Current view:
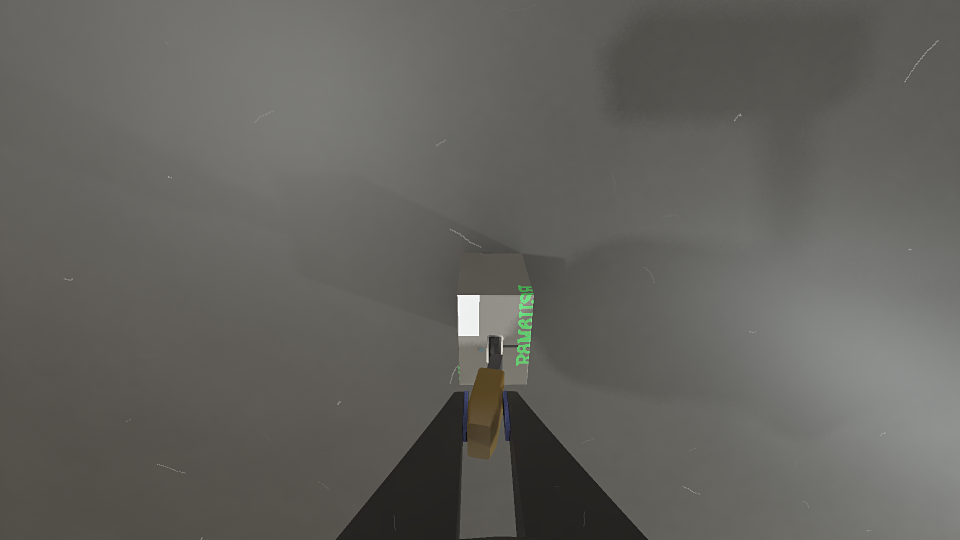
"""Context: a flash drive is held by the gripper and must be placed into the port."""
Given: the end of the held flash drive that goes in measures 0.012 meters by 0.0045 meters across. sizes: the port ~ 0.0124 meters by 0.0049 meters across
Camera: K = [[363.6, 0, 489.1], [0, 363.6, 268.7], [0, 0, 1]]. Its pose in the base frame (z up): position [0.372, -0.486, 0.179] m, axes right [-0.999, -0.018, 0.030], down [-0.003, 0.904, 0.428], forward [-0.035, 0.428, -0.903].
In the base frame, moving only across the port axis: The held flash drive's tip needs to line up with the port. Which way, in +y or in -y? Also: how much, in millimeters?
-y, 1.2 mm
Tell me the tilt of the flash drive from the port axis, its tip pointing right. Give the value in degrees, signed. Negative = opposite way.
+11
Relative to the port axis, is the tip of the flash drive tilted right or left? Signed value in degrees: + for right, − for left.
+11
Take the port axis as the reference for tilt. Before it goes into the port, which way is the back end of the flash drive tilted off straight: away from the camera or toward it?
The back end is tilted 2° toward the camera.
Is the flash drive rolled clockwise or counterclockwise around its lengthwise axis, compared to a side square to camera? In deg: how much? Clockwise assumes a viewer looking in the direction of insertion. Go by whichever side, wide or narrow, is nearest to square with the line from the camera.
Counterclockwise, 9°
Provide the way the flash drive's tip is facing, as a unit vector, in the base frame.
[-0.20, 0.01, -0.98]
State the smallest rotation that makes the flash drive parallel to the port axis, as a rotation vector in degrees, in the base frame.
[-1, -12, 0]
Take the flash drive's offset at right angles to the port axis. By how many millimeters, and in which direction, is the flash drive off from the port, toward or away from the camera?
1.3 mm away from the camera
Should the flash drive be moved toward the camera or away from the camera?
toward the camera
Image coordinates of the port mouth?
(494, 349)
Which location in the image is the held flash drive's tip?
(496, 366)
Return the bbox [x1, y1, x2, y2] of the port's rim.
[488, 336, 501, 361]
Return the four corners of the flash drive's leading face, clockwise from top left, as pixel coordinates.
(490, 352), (502, 354), (501, 379), (490, 378)
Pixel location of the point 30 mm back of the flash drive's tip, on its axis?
(481, 430)
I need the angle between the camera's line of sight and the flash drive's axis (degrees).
40°
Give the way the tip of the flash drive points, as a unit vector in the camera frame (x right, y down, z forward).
[0.17, -0.41, 0.90]
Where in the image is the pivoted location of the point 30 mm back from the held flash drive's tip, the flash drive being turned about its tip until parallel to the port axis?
(501, 432)
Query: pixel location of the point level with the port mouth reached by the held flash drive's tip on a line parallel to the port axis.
(495, 351)
